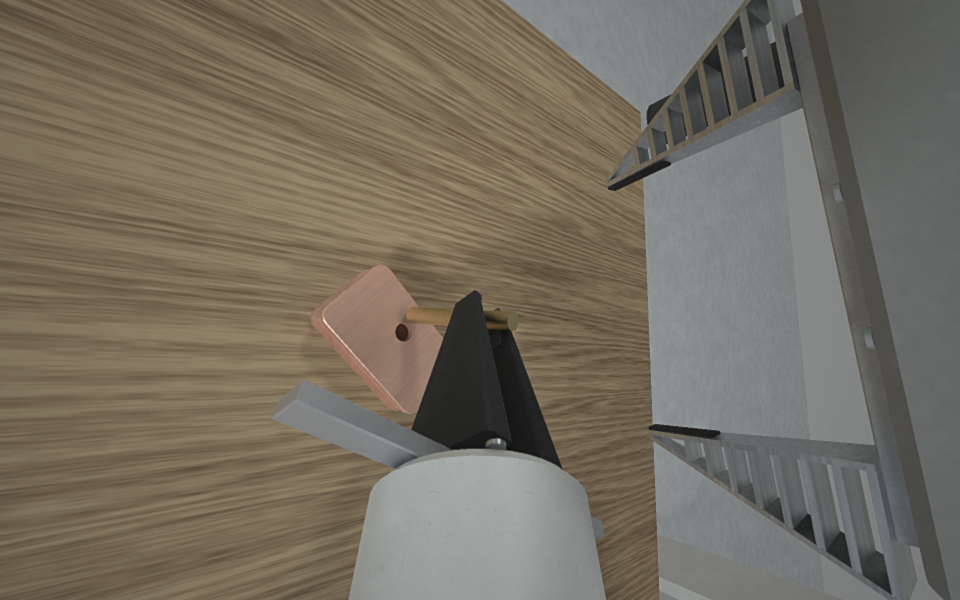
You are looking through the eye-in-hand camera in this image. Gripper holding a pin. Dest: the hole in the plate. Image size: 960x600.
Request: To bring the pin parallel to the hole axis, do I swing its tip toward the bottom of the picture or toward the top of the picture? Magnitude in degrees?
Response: 8° down
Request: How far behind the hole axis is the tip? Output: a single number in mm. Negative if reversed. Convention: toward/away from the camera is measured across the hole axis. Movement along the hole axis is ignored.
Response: +4
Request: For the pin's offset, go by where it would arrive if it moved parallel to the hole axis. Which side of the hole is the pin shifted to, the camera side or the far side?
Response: The far side, 4 mm.
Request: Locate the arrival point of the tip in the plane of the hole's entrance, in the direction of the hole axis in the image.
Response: [409, 315]
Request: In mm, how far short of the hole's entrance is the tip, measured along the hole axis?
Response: 4 mm
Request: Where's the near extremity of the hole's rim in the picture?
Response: [395, 333]
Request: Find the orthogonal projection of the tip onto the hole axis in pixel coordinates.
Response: [407, 331]
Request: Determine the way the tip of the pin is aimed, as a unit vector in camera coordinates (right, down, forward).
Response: [-0.79, -0.03, 0.62]
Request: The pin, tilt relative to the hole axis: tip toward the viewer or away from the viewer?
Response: Toward
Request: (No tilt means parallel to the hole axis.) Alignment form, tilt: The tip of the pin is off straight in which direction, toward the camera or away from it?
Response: The tip is off straight by 11° toward the camera.
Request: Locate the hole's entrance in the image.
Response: [403, 332]
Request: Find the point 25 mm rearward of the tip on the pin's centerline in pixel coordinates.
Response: [449, 317]
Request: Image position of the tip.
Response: [412, 315]
